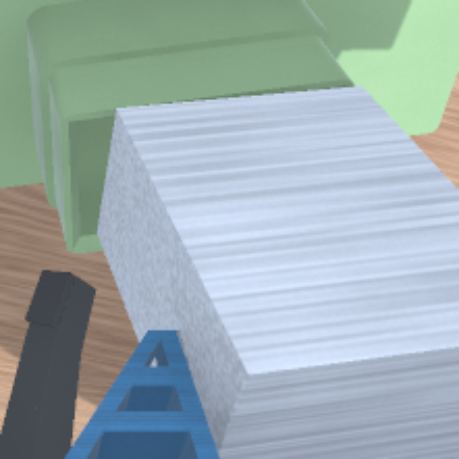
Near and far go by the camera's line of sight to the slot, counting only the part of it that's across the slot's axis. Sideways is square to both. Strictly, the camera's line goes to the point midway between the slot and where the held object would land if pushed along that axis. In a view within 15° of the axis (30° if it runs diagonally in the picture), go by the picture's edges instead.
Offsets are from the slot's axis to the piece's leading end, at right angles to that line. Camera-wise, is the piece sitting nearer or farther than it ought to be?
nearer
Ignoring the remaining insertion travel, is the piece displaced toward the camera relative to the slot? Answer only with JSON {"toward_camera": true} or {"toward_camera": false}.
{"toward_camera": true}
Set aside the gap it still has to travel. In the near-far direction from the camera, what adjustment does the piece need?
Move it farther from the camera.
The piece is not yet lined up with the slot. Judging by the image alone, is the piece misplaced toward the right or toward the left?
Toward the right
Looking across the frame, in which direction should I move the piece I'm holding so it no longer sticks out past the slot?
To the left.
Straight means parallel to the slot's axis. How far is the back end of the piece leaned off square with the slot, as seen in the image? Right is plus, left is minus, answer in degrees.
5°
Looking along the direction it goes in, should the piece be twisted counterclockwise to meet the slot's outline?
Yes.
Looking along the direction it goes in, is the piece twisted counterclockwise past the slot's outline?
No.
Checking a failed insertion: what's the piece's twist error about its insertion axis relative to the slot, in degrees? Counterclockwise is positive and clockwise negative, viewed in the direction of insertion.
-7°
